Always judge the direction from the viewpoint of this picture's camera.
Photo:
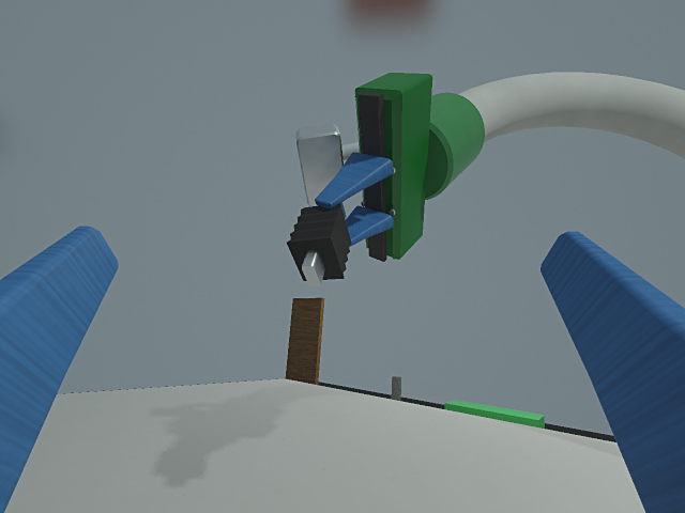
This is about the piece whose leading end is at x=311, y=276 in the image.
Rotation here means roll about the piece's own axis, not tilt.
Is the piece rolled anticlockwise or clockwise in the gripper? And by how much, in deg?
anticlockwise, 8°
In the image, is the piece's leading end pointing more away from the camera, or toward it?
toward
